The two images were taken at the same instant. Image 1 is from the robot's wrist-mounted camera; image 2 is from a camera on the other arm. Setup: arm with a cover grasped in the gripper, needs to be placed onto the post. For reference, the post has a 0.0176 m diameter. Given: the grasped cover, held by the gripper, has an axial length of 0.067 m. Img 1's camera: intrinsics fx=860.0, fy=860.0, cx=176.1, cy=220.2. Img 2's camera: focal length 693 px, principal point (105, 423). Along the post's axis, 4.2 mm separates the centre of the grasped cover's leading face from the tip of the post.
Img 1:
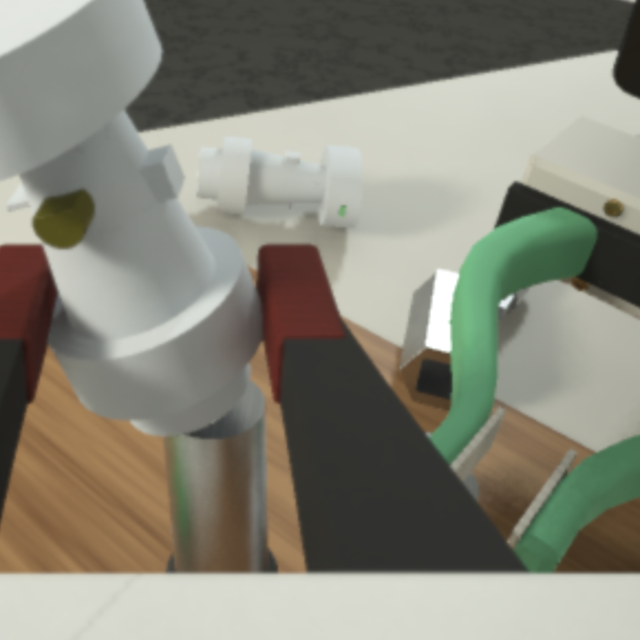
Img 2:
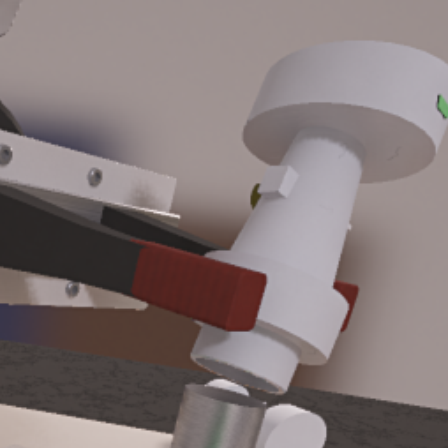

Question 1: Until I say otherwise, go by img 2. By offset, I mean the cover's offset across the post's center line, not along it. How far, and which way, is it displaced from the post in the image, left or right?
1.1 mm right
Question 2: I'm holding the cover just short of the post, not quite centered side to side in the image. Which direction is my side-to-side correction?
Leftward.
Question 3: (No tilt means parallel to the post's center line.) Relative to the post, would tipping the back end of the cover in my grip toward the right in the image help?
No
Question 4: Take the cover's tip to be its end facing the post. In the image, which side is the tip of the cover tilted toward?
Left
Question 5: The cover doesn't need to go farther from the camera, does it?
No, it doesn't.
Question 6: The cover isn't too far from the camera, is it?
Yes, it is.
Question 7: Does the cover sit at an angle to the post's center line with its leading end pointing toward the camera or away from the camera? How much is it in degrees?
Toward, 15°
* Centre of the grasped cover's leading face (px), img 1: (188, 388)
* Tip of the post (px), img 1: (212, 403)
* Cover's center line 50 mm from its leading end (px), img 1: (63, 122)
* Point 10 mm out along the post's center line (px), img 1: (209, 354)
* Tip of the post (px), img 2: (226, 395)
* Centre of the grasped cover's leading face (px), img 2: (236, 375)
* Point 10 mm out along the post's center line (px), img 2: (238, 349)
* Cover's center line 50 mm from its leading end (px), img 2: (324, 161)
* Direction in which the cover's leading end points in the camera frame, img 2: [-0.38, 0.92, -0.01]
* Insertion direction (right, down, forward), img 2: [-0.21, 0.95, 0.23]
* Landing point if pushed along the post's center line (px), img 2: (231, 394)
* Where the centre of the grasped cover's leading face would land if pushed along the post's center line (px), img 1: (189, 408)
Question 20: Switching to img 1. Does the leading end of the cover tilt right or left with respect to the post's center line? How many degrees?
Right, 17°
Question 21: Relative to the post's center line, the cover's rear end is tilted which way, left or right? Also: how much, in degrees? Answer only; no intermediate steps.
Left, 17°
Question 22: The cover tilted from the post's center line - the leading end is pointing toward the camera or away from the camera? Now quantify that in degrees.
Away, 1°
